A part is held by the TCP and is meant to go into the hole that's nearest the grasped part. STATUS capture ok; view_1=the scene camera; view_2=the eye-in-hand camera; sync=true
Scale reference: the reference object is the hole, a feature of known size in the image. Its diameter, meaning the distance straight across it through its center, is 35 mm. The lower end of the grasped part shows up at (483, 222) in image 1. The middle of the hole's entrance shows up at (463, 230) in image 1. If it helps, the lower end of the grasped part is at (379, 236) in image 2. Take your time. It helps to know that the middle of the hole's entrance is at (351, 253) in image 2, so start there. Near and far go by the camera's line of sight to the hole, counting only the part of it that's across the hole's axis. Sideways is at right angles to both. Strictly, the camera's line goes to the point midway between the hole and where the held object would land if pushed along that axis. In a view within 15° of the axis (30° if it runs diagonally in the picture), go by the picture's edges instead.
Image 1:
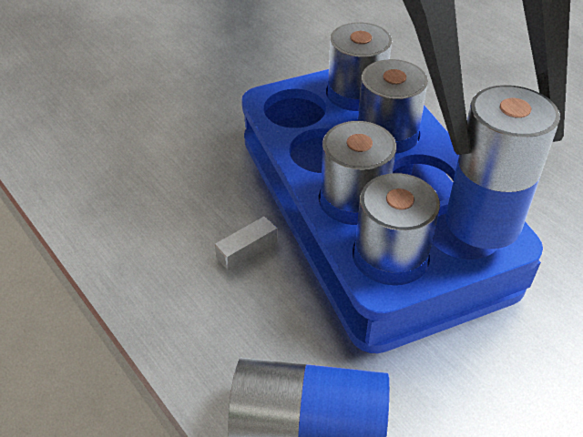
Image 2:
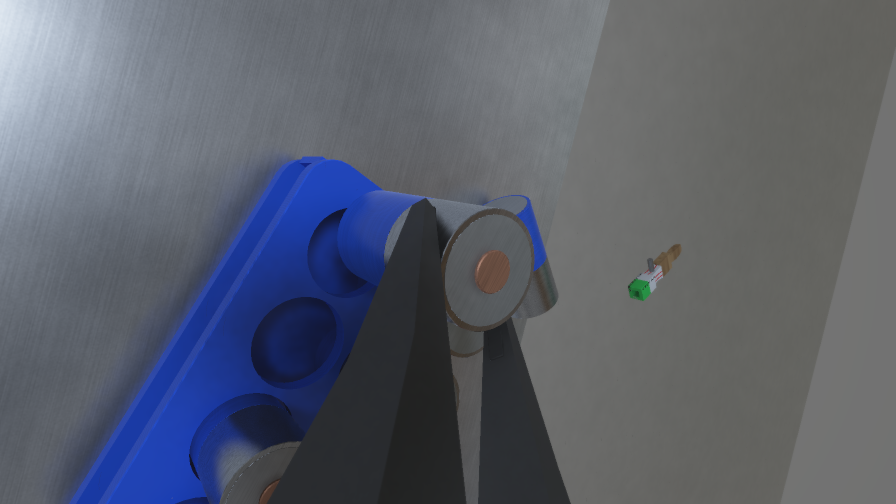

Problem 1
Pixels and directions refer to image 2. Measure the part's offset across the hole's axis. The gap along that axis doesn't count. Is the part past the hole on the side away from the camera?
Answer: Yes
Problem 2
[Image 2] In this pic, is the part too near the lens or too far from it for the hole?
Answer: Too far
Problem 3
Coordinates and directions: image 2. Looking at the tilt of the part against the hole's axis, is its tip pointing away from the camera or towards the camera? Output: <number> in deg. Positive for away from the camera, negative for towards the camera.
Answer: 1
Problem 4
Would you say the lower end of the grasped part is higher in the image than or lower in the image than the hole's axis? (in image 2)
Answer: higher
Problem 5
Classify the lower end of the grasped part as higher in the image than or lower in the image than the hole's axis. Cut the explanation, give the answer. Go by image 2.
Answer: higher
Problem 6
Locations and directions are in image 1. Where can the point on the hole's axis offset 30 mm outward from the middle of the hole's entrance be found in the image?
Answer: (476, 184)
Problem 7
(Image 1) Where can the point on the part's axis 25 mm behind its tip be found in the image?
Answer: (495, 179)
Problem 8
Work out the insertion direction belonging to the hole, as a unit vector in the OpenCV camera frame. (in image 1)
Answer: [0.00, 0.68, 0.74]
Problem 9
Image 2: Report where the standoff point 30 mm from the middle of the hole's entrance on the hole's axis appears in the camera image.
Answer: (392, 267)
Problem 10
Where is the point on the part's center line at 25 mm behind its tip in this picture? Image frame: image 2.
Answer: (416, 247)
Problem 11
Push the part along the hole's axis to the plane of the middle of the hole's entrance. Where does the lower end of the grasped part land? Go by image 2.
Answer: (360, 231)
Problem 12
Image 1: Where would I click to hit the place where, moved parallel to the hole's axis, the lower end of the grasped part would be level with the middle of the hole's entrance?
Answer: (476, 243)
